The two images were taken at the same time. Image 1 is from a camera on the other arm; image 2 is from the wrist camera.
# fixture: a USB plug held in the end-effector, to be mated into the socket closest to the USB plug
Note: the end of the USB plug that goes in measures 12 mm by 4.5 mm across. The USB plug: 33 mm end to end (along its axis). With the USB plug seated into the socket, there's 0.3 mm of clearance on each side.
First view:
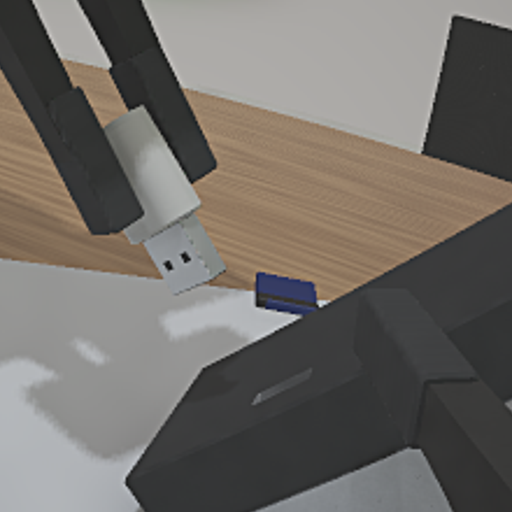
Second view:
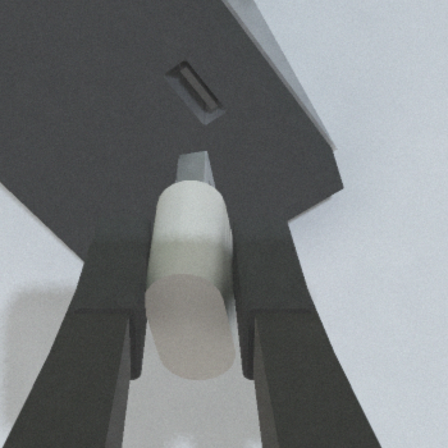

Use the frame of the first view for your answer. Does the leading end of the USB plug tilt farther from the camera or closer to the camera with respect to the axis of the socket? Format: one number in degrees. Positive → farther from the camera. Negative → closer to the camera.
-1
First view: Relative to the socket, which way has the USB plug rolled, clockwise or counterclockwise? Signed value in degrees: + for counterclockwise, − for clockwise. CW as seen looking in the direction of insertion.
-25
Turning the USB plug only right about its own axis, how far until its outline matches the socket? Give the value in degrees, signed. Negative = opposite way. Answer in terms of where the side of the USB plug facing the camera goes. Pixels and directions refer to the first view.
25
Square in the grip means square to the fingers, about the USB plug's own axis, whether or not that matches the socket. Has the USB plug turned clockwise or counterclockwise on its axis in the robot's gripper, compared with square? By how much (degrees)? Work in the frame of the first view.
counterclockwise, 12°
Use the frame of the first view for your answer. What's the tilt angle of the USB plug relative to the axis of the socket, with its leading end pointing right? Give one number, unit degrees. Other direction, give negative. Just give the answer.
-3
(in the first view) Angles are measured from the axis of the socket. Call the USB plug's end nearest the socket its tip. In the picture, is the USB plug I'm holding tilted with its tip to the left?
Yes
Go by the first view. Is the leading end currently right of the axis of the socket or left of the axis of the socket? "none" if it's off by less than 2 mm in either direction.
left
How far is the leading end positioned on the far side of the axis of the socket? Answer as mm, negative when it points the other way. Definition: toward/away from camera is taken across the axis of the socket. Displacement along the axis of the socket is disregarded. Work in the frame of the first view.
3.1
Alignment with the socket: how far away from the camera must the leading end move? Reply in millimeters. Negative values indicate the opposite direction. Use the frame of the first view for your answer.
-3.1
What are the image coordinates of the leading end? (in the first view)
(200, 283)
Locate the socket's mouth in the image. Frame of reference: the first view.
(282, 386)
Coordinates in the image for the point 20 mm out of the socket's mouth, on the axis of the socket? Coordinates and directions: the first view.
(225, 296)
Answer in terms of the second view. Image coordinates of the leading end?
(200, 185)
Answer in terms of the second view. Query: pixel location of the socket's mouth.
(195, 93)
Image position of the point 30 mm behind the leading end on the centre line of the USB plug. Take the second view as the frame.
(191, 313)
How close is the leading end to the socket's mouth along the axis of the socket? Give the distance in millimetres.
24.1 mm
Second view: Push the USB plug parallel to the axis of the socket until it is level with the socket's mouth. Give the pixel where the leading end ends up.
(198, 113)
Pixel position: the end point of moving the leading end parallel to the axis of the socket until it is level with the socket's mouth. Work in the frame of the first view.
(269, 389)
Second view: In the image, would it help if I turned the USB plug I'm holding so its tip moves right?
No
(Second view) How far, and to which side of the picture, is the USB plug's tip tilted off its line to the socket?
3° to the right
